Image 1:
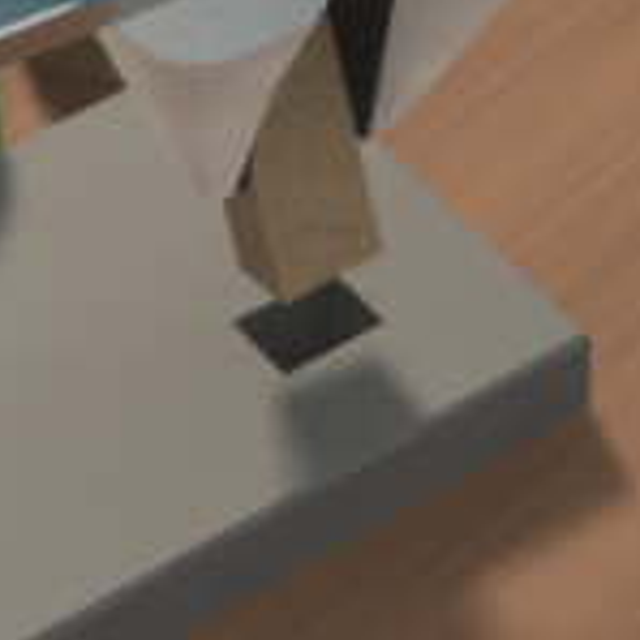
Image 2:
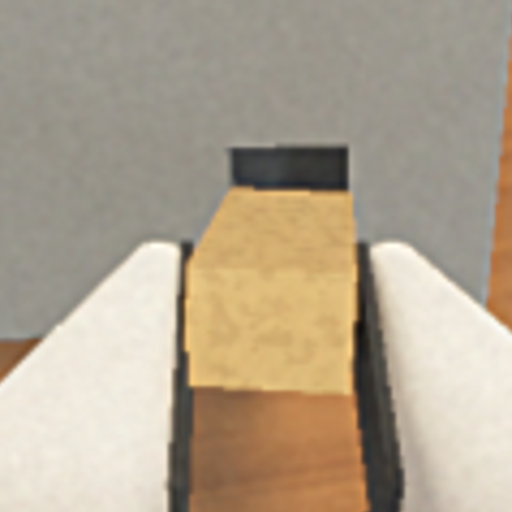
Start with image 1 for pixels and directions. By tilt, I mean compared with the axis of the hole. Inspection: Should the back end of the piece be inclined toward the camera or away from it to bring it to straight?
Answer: The back end should be inclined 10° toward the camera.
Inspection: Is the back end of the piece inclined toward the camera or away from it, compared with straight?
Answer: The back end is inclined 10° away from the camera.
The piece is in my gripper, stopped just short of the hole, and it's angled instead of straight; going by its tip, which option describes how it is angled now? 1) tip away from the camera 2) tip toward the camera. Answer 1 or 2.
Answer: 2
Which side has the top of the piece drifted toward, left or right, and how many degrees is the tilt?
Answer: Left, 10°
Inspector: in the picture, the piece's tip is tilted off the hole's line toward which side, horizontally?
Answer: Right
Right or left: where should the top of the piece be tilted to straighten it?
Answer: right
